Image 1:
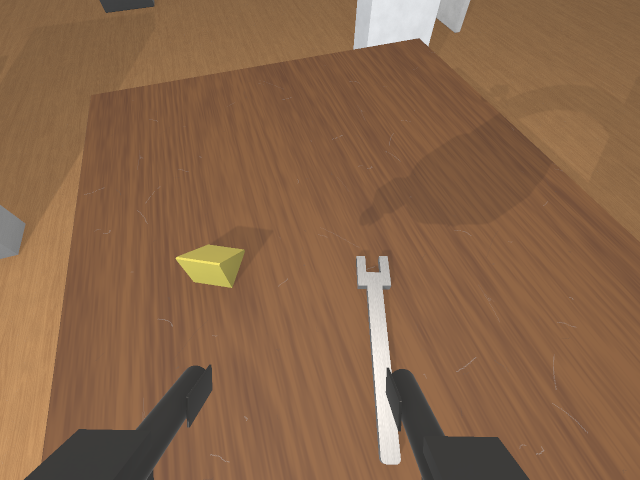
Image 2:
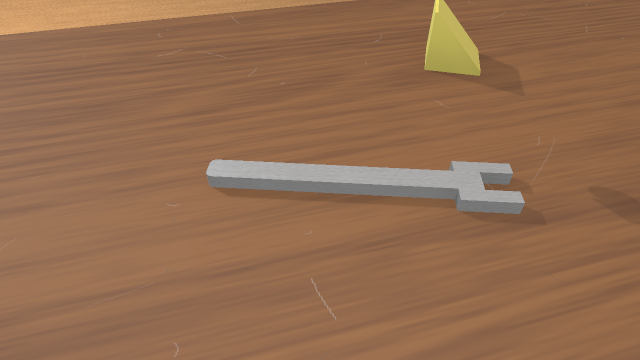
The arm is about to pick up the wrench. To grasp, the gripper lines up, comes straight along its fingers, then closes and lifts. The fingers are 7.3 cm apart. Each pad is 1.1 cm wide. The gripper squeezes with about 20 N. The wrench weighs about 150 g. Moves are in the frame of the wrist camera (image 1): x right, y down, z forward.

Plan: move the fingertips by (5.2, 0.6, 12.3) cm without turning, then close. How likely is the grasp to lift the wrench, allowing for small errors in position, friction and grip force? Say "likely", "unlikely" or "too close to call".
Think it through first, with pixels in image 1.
Open fingertips: (328, 317) and (417, 318)
Their height above the table: 1.3 cm
Way in: clear.
Between the pads: nothing. They close 0.3 cm short of it.
Answer: unlikely

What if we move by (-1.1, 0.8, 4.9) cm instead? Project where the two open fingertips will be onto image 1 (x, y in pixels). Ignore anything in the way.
(223, 352) and (349, 354)
